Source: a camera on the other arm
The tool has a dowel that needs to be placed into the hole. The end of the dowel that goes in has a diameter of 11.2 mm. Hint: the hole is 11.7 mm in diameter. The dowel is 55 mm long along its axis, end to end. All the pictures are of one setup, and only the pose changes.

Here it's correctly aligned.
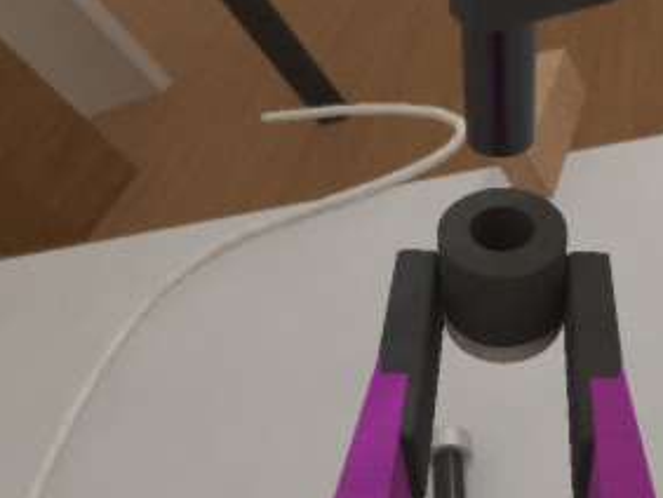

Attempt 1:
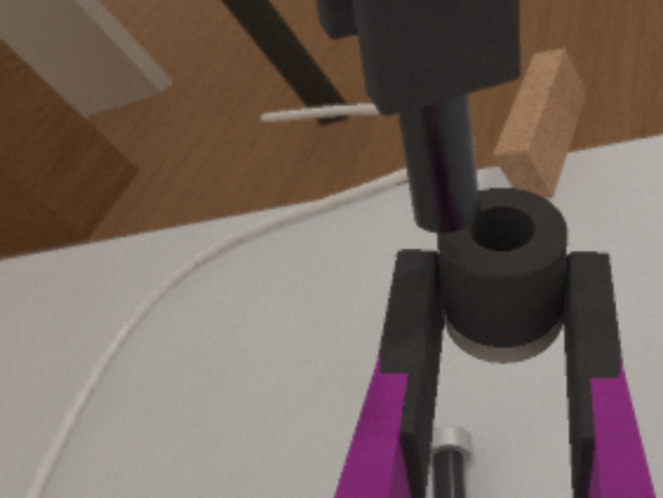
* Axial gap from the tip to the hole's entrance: 7 mm

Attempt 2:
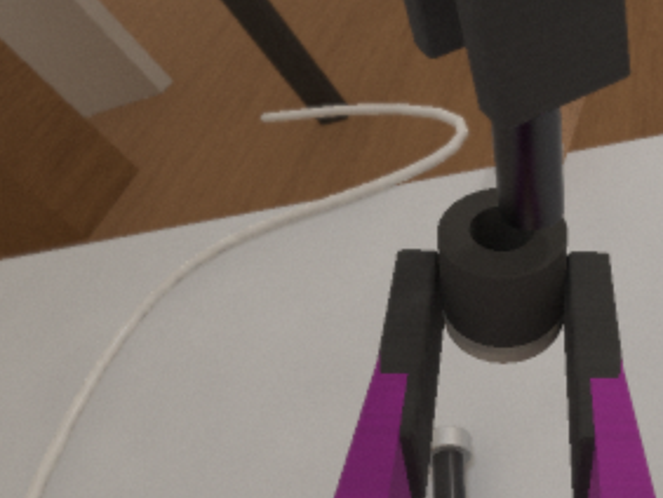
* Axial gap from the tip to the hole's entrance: 6 mm

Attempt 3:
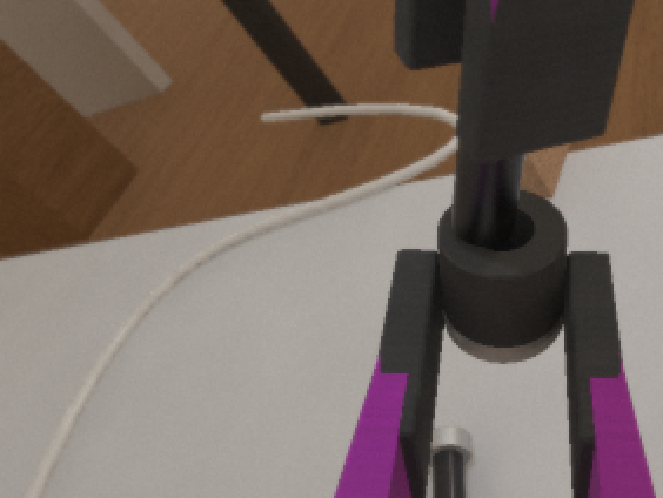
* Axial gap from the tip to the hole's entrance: 1 mm

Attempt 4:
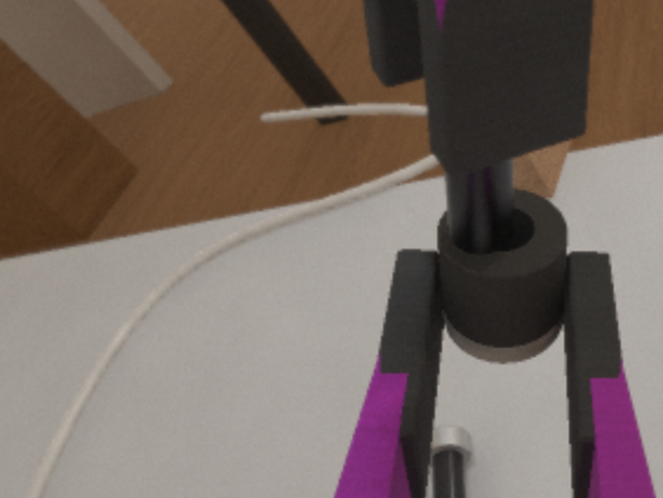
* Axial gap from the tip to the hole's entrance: 1 mm

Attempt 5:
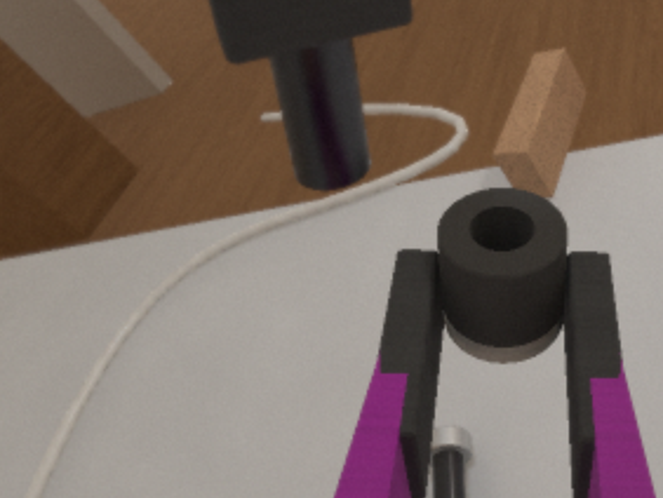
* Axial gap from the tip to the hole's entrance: 22 mm
